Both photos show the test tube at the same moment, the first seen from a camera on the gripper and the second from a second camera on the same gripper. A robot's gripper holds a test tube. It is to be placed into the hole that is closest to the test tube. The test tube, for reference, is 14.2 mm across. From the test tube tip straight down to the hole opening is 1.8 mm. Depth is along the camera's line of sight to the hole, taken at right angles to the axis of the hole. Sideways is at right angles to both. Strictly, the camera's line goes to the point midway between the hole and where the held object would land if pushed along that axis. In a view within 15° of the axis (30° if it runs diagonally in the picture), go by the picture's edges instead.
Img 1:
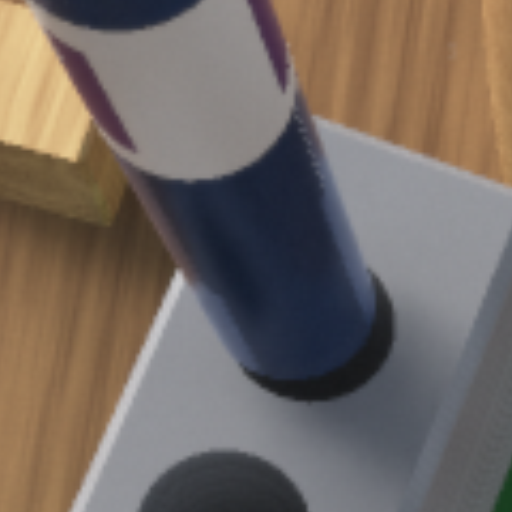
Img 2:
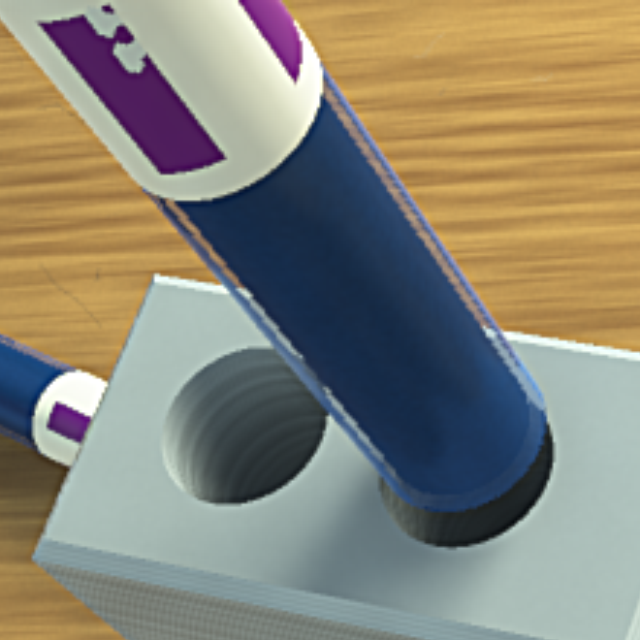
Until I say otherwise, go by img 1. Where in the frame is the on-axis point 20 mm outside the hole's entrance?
[279, 222]

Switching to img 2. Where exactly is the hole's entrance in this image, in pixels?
[466, 465]

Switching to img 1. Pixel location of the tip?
[294, 307]

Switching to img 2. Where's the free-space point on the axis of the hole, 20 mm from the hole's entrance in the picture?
[368, 333]

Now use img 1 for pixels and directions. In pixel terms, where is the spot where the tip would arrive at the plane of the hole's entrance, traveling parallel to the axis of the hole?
[297, 315]

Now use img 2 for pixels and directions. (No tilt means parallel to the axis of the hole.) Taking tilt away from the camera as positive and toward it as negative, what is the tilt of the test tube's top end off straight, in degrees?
+3.1°

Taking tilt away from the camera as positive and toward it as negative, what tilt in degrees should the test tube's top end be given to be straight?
-3.1°

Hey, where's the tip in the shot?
[466, 439]

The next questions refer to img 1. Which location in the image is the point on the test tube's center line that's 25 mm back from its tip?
[238, 184]

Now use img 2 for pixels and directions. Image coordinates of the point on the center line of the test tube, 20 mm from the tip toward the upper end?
[359, 296]

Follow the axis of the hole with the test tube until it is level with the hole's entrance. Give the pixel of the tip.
[474, 450]

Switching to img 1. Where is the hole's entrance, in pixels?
[311, 323]
